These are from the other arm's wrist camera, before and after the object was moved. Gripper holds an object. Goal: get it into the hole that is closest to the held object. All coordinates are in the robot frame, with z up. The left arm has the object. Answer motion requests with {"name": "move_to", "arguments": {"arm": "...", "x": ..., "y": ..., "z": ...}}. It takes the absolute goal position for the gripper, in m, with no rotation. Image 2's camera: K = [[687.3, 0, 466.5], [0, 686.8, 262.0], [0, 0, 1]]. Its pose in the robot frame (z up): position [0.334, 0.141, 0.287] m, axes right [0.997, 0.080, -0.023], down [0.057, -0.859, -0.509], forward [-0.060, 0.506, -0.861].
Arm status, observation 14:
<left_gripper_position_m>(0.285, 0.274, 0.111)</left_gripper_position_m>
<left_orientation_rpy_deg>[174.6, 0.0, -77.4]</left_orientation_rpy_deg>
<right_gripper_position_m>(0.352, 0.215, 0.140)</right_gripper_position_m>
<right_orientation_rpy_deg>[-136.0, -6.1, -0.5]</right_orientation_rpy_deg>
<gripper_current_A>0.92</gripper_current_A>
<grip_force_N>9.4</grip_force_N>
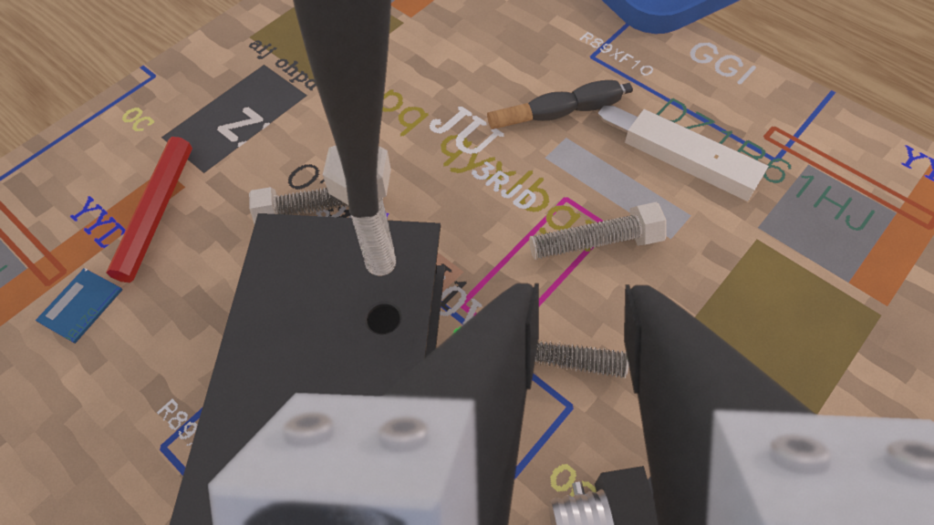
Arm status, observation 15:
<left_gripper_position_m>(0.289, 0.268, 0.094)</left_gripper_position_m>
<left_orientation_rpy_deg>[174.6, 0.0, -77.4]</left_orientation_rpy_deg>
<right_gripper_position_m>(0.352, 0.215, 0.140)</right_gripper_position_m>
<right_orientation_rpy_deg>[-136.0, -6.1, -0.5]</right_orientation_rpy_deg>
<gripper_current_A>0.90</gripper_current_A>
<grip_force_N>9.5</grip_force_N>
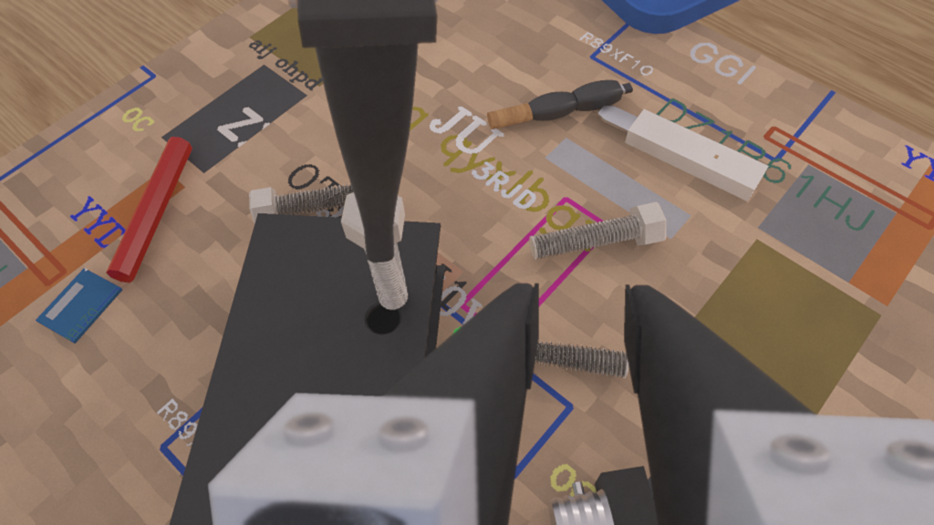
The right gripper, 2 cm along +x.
{"name": "move_to", "arguments": {"arm": "right", "x": 0.372, "y": 0.215, "z": 0.140}}
